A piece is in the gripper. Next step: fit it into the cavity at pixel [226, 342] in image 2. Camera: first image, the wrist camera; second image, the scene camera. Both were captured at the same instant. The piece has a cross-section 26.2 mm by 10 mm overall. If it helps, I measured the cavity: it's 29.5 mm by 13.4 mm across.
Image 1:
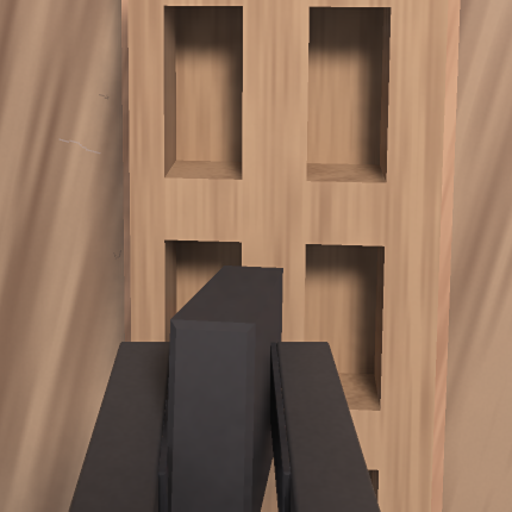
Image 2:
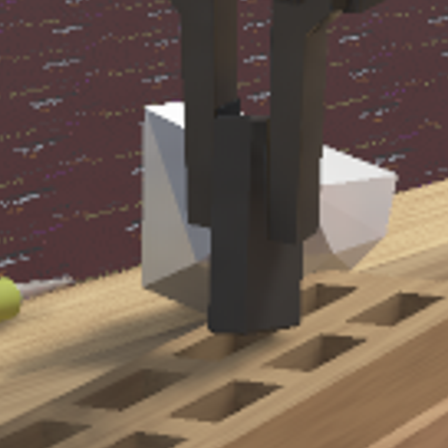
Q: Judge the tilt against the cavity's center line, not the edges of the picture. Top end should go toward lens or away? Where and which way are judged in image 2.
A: toward
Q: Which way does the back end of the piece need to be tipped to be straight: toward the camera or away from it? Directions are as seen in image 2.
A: The back end needs to be tipped toward the camera.
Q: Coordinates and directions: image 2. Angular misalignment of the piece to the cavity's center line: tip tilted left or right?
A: left
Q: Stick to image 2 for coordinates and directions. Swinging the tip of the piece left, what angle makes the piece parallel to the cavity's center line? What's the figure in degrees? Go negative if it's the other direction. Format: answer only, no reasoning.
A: -4
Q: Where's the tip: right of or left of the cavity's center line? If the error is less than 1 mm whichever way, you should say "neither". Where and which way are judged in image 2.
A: right
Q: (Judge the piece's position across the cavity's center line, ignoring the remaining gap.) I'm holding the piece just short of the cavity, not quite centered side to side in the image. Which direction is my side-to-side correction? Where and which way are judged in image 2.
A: Leftward.
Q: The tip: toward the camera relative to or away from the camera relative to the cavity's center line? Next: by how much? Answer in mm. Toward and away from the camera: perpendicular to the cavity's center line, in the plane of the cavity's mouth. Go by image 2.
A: 6 mm toward
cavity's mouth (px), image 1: [202, 322]
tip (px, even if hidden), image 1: [252, 343]
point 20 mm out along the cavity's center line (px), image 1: [188, 371]
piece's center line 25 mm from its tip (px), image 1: [235, 380]
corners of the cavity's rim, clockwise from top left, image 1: [164, 239], [241, 242], [240, 404], [165, 401]
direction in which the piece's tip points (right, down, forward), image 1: [0.13, 0.06, 0.99]
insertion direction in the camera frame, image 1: [0.09, -0.13, 0.99]
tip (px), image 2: [254, 330]
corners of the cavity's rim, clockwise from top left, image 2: [168, 355], [234, 323], [282, 328], [218, 361]
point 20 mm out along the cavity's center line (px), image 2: [223, 262]
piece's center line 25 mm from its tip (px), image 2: [258, 226]
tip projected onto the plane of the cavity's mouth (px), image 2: [255, 347]
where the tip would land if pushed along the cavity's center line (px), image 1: [253, 334]
